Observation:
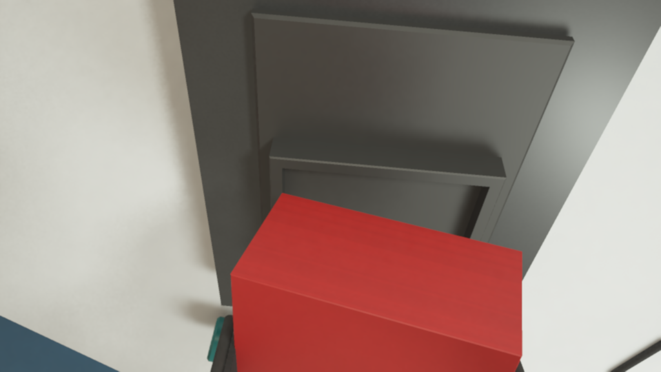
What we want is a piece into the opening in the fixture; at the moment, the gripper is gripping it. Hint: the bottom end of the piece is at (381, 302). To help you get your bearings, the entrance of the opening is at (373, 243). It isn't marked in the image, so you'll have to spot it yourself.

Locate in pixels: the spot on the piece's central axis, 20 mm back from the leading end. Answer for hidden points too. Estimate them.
(363, 362)
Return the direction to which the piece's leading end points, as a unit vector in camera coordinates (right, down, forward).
[0.29, -0.55, 0.79]
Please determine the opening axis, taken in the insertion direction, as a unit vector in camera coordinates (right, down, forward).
[0.07, -0.70, 0.71]
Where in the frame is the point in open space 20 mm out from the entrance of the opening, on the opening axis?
(373, 295)
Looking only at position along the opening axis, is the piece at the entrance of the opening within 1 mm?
no
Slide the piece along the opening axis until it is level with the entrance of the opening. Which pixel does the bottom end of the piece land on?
(380, 224)
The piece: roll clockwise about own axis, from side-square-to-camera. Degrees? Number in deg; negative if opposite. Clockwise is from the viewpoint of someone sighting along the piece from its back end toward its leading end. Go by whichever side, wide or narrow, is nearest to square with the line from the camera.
-3
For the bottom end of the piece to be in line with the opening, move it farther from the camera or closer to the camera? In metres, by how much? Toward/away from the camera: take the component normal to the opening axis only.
farther, 0.0094 m
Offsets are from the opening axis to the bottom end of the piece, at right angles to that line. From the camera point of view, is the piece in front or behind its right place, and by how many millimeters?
In front, 9.4 mm
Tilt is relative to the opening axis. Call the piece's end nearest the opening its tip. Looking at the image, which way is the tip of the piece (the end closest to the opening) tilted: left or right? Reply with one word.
right
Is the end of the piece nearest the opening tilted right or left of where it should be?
right
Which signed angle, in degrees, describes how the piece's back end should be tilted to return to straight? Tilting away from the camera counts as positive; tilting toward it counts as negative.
+10°
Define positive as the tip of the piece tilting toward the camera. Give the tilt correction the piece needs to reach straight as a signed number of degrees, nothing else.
10
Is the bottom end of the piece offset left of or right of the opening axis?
right
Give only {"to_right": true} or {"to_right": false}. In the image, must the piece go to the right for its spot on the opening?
{"to_right": false}
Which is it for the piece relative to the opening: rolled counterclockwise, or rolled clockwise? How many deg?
counterclockwise, 1°
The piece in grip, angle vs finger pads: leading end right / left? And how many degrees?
right, 15°
